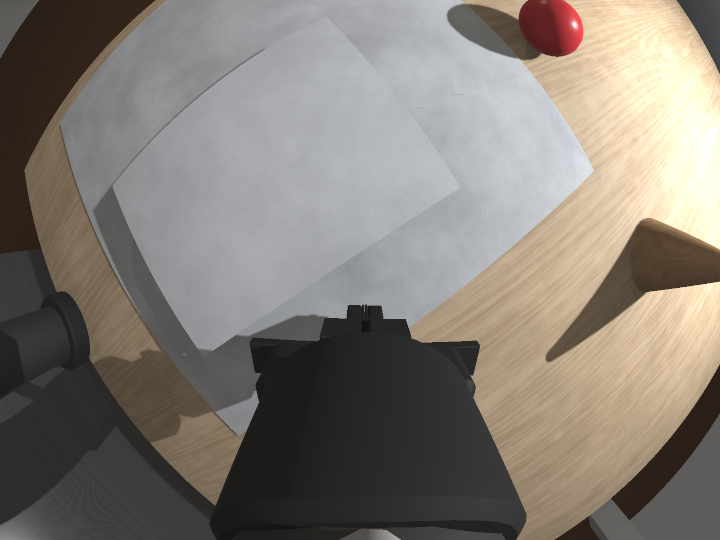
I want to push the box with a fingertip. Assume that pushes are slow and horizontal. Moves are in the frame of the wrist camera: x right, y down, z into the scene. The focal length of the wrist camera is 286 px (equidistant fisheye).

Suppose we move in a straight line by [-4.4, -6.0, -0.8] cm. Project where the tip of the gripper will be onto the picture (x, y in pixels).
[290, 218]

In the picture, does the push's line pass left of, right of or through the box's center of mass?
Through it

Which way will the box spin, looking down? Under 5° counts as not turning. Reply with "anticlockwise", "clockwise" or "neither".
neither
